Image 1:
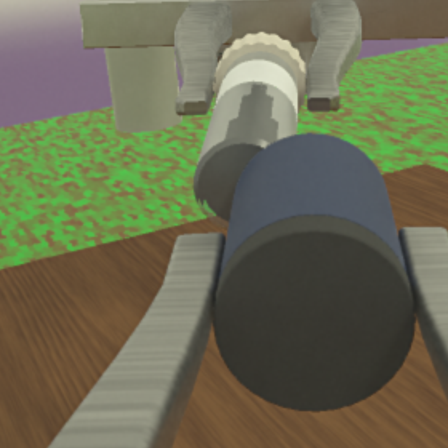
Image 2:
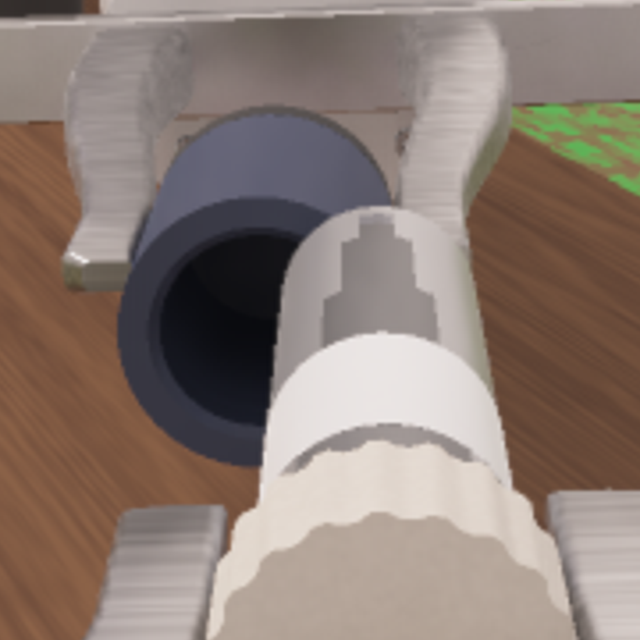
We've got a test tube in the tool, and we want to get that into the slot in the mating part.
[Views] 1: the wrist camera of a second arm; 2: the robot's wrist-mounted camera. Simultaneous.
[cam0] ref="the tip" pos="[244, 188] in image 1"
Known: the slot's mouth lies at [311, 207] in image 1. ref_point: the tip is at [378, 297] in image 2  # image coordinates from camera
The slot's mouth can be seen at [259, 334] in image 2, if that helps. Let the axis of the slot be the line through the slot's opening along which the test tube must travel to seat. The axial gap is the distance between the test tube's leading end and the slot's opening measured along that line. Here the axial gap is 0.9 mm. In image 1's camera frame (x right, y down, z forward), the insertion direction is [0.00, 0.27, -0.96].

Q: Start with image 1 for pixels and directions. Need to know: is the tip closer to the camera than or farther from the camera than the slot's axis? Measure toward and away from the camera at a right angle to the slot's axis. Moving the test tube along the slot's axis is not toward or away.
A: closer
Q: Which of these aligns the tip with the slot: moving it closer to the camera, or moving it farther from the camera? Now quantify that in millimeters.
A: farther, 2.5 mm
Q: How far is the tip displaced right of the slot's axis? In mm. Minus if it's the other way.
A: -11.6
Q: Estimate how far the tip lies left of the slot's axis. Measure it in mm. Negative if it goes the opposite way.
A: 11.6
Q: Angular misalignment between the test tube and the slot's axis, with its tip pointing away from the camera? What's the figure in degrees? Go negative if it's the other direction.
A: 0.0
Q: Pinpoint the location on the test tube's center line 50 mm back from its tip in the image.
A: [256, 109]
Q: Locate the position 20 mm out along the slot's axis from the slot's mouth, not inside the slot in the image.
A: [309, 169]
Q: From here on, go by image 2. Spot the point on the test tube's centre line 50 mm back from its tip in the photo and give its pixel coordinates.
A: [386, 497]
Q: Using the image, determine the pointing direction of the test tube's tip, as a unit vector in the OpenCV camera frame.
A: [-0.01, -0.28, 0.96]
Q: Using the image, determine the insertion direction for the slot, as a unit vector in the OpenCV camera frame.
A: [-0.01, -0.28, 0.96]
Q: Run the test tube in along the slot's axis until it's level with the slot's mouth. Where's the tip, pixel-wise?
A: [378, 294]
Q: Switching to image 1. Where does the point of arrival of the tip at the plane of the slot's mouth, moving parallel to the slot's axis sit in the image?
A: [244, 189]
